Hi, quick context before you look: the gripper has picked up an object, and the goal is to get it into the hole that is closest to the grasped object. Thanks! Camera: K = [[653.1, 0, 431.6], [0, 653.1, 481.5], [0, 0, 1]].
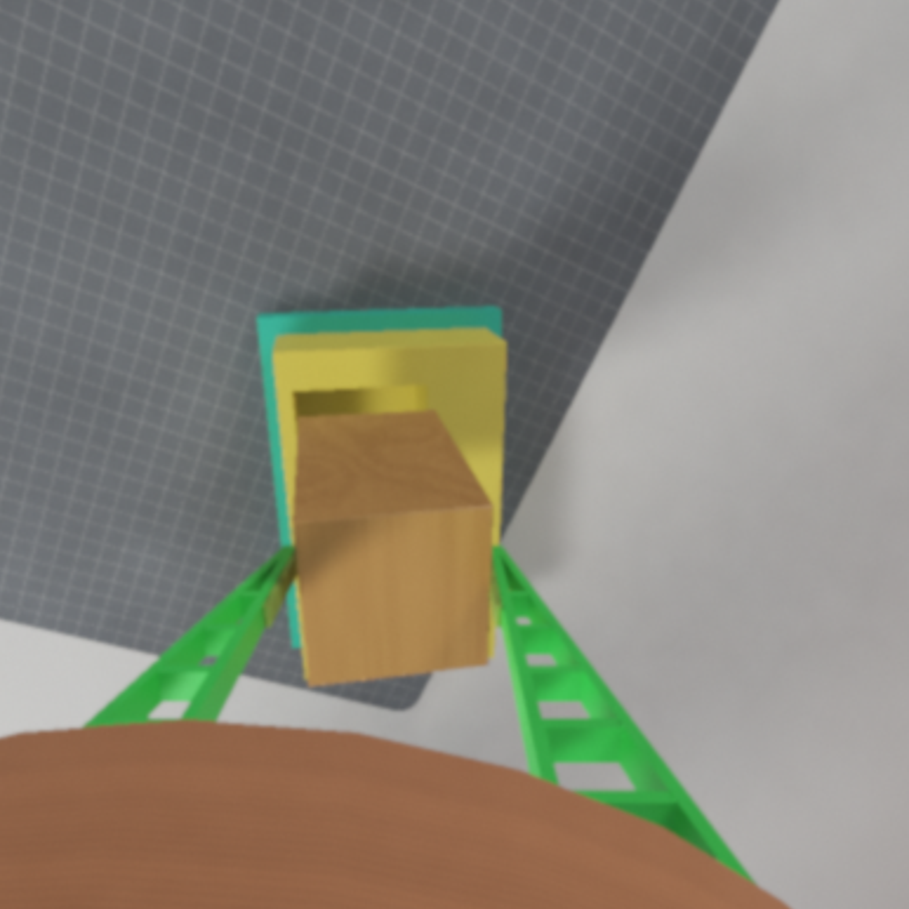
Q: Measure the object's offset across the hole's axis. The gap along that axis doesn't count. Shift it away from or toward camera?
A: Away
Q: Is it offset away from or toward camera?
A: Toward
